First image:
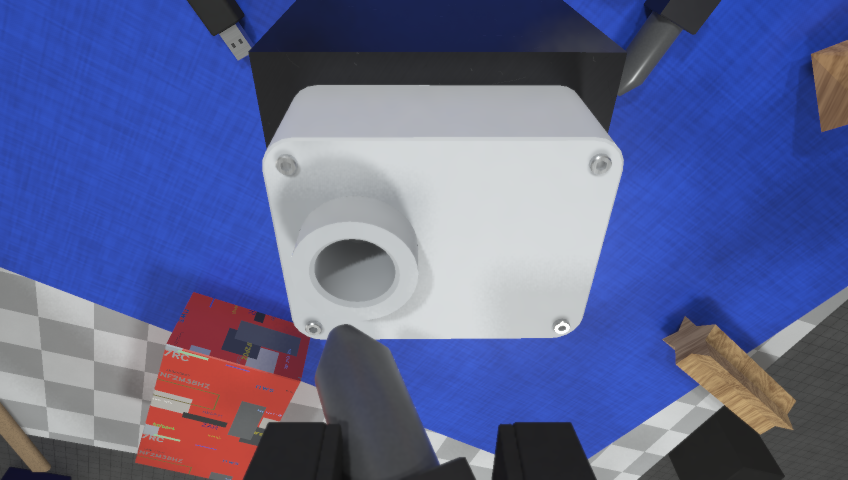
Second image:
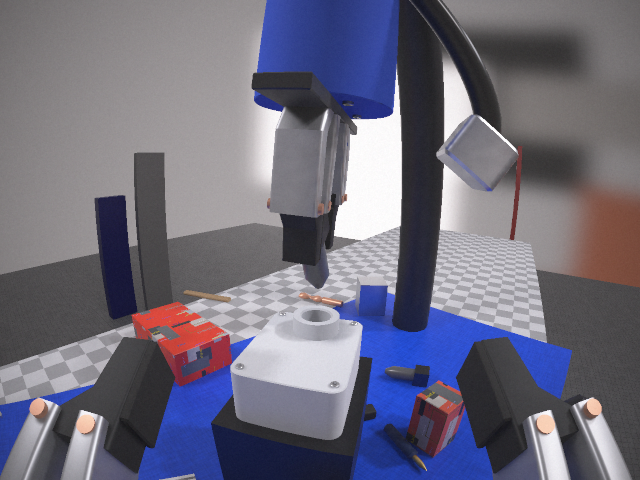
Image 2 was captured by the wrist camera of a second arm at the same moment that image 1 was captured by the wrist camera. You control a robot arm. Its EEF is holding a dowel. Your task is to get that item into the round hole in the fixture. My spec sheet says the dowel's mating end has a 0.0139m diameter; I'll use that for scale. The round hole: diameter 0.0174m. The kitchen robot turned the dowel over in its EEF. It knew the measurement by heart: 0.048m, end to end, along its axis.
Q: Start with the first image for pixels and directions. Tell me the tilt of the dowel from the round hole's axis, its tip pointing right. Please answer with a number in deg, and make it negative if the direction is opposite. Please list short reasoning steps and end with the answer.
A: Tip at (341, 334)
20 mm back along its center line: (375, 428)
If it were straight, that would be at (327, 430)
The difference has a component of 48.1 px right
At about 6.51 px/mm, that's 48.1 / 6.51 = 7.4 mm
Its tail end leans asin(7.4 / 20) = 22° that way, so its tip points left
=> -22
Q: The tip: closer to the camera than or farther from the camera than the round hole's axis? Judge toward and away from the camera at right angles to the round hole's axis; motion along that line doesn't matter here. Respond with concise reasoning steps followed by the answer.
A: The first image: tip at (341, 334), round hole at (354, 274)
The second image: tip at (318, 285), round hole at (316, 314)
Let g be the gap along the axis, d the offset away from the first image's camera, and s the offset to the right in the first image
s ≈ -0.8 mm
In the first image it looks 11.1 mm out along the axis: 0.64 g + 0.77 d = 11.1
In the second image it looks 0.9 mm across the axis (right is positive): -0.92 d - 0.4 s = 0.9
Solving: g = 18.1 mm, d = -0.6 mm
=> Closer
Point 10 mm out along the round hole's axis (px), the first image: (350, 307)
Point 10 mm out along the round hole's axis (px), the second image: (316, 299)
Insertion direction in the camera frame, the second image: [-0.03, 0.98, 0.21]
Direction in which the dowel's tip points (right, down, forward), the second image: [0.14, 0.84, 0.52]
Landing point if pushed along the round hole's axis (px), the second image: (317, 314)
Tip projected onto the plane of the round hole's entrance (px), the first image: (351, 272)
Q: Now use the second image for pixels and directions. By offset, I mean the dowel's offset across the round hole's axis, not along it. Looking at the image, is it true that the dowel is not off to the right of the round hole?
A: No
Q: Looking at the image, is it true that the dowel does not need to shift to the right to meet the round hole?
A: Yes
